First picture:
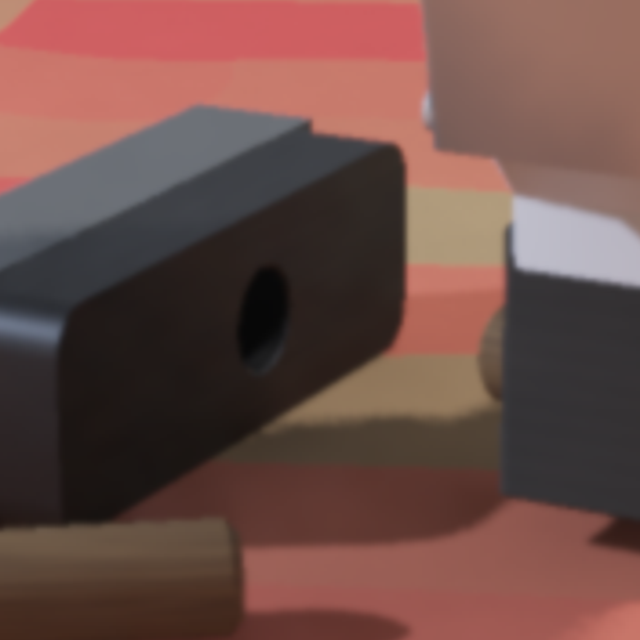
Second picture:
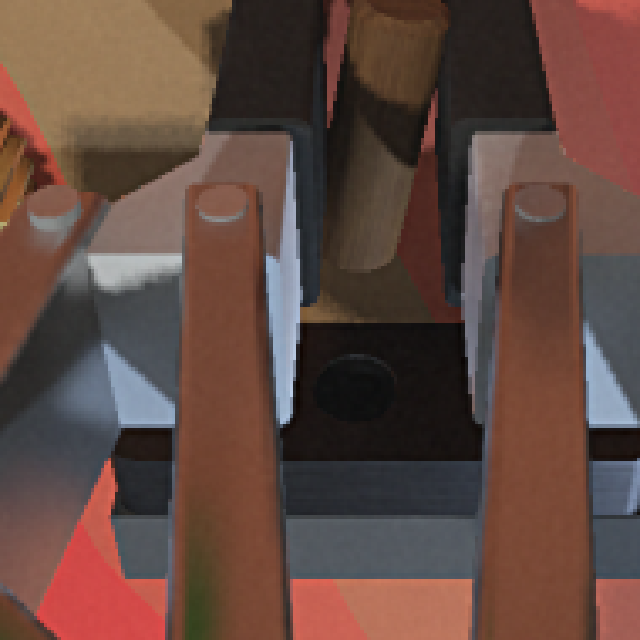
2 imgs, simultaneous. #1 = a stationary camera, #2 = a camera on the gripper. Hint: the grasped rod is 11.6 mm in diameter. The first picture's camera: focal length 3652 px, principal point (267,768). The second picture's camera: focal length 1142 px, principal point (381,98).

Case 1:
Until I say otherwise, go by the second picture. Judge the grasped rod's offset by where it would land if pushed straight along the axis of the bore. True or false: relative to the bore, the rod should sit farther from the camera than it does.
True

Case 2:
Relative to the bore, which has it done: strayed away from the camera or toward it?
toward

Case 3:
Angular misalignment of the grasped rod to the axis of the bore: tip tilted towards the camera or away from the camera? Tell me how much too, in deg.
0°

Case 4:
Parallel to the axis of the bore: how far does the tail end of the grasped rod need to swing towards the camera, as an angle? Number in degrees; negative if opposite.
0

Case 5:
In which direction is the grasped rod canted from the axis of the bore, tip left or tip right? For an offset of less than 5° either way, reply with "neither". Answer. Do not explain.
left

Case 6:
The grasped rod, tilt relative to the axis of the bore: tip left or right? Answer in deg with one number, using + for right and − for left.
-10
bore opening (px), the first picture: (264,319)
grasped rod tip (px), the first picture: (500,347)
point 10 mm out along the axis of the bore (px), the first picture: (343,331)
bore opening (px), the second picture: (355,387)
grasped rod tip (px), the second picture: (352,246)
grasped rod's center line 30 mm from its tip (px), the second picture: (391,62)
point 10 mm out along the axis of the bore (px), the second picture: (354,340)
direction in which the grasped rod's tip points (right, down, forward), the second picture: [-0.17, 0.80, 0.58]
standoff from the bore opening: 29.3 mm
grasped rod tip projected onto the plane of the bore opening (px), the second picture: (355,393)
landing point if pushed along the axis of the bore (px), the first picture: (264,309)
